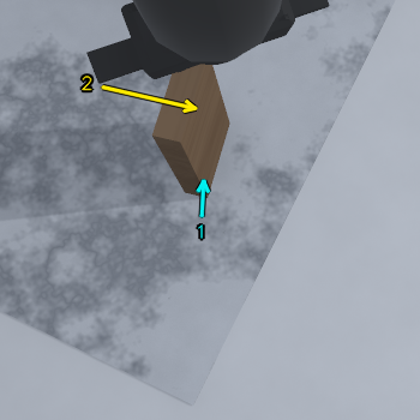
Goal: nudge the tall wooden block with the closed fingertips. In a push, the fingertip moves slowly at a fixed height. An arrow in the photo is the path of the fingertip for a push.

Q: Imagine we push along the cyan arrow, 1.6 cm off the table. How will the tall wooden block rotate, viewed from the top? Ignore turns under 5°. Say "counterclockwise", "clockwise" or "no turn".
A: no turn

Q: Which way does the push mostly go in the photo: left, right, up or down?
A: up

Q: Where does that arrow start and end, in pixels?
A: From (201, 215) to (203, 181)
